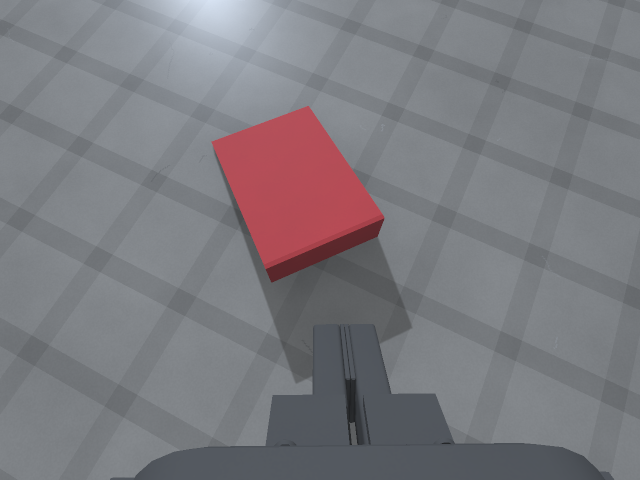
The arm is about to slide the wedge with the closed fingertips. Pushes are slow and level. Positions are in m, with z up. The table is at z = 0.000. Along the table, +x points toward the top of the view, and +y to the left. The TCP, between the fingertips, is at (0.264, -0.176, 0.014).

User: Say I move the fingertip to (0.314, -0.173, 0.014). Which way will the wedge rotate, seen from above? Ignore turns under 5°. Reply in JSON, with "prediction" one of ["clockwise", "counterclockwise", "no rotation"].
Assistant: {"prediction": "counterclockwise"}

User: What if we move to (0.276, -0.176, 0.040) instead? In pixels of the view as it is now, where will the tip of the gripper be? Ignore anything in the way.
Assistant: (347, 297)
